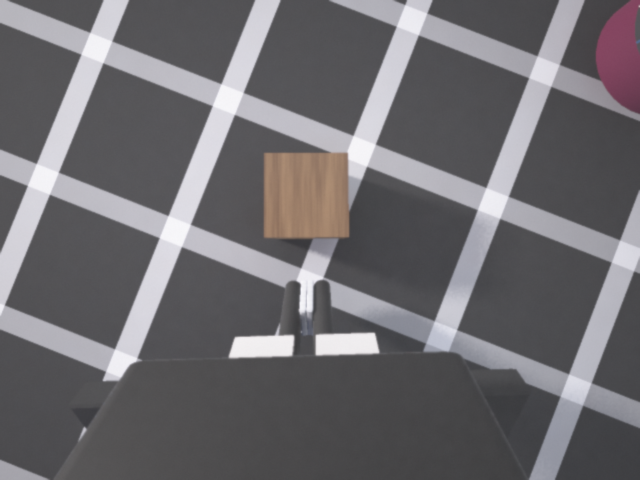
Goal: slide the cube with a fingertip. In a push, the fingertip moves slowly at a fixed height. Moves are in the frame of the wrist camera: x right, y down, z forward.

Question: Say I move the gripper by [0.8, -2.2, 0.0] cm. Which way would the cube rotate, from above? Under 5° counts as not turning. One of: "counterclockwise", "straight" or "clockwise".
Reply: counterclockwise

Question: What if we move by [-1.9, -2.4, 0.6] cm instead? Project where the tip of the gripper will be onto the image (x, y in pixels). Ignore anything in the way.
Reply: [260, 227]

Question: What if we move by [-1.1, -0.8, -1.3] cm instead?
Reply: [272, 272]
